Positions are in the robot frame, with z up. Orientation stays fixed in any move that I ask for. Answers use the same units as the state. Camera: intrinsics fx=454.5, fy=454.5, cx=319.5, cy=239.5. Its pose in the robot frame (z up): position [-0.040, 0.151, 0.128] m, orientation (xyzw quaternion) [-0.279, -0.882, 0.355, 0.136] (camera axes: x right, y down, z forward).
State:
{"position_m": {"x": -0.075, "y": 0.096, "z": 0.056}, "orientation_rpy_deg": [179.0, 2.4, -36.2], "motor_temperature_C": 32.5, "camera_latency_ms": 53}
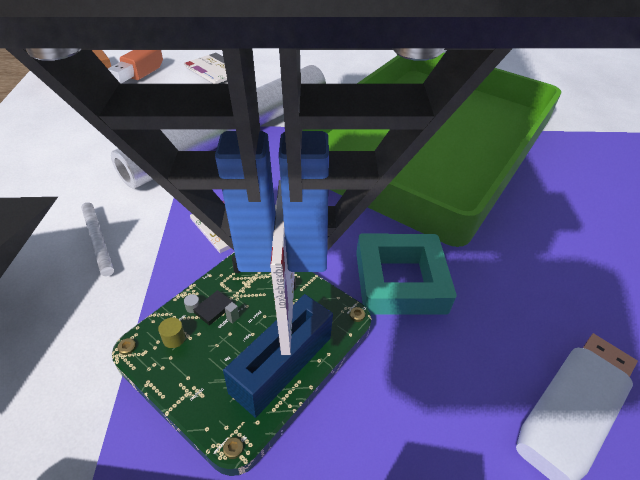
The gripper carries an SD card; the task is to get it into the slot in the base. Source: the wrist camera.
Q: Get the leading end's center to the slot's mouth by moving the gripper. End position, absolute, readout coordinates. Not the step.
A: {"x": -0.074, "y": 0.094, "z": 0.041}

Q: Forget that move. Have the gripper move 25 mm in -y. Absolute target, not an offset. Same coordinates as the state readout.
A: {"x": -0.075, "y": 0.071, "z": 0.056}

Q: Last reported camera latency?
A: 53 ms
